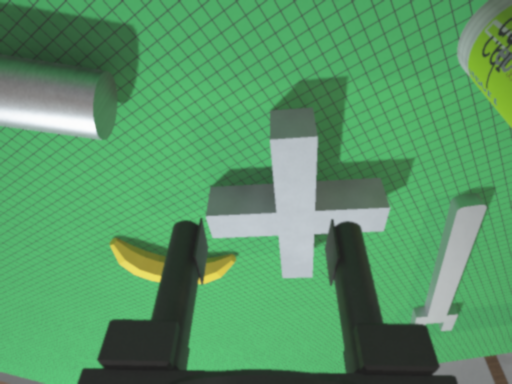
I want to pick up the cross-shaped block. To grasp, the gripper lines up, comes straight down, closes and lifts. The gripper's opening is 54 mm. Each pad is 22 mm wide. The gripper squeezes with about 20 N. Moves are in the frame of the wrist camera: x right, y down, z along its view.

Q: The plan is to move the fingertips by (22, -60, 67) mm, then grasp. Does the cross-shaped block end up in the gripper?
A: Yes

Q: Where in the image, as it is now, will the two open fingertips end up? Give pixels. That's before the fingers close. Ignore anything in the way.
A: (255, 127) and (339, 126)
